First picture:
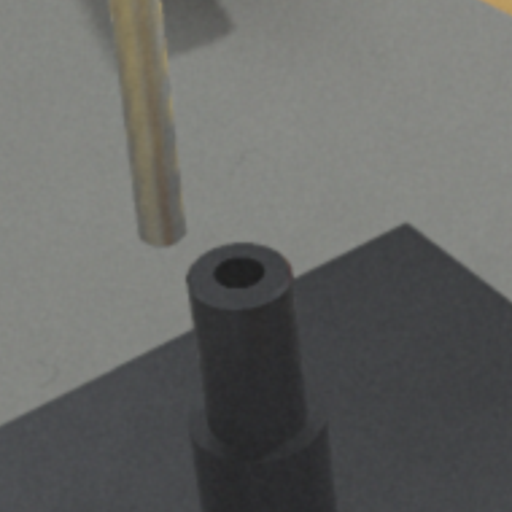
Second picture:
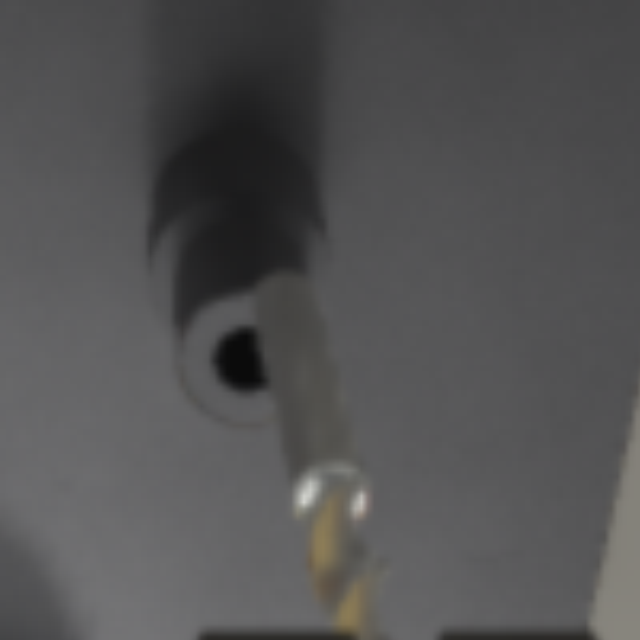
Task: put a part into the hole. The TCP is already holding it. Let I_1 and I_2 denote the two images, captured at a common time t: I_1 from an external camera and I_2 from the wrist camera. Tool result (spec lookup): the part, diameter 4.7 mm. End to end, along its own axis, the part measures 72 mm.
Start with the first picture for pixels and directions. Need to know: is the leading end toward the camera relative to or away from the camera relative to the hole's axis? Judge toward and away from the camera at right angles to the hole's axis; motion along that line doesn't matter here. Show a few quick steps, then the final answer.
The first picture: leading end at [163, 236], hole at [239, 272]
The second picture: leading end at [284, 299], hole at [247, 359]
Let g be the gap along the axis, d the offset away from the first picture's camera, and s the offset to the right in the first picture
s ≈ -6.8 mm
In the first picture it looks 4.2 mm out along the axis: 0.79 g + 0.62 d + 0.01 s = 4.2
In the second picture it looks 2.9 mm across the axis (right is positive): 0.72 d - 0.69 s = 2.9
Solving: g = 7.4 mm, d = -2.5 mm
Answer: toward
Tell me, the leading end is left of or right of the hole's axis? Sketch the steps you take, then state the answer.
Leading end at [163, 236], hole at [239, 272]
Gap along the axis ≈ 7.3 mm
Pushed straight in, it lands at [172, 296]
Its miss has a component of 69.7 px left
Scale that way ≈ 10.19 px/mm
Offset = 69.7 / 10.19 = 6.8 mm
Answer: left
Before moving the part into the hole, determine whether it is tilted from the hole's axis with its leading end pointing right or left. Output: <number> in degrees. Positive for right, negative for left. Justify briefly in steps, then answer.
Leading end at [163, 236]
20 mm back along its center line: [140, 51]
If it were straight, that would be at [136, 62]
The difference has a component of 5.6 px right
At about 11.06 px/mm, that's 5.6 / 11.06 = 0.5 mm
Its back end leans asin(0.5 / 20) = 1° that way, so its leading end points left
Answer: -1
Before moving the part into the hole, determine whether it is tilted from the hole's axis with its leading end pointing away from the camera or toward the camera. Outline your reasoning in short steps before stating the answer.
Leading end at [163, 236]
20 mm back along its center line: [140, 51]
If it were straight, that would be at [136, 62]
The difference has a component of 10.9 px away from the camera
At about 6.19 px/mm, that's 10.9 / 6.19 = 1.8 mm
Its back end leans asin(1.8 / 20) = 5° that way, so its leading end points toward the camera
Answer: toward
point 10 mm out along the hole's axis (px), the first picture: [228, 191]
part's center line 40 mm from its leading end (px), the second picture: [346, 558]
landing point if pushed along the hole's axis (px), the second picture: [280, 268]
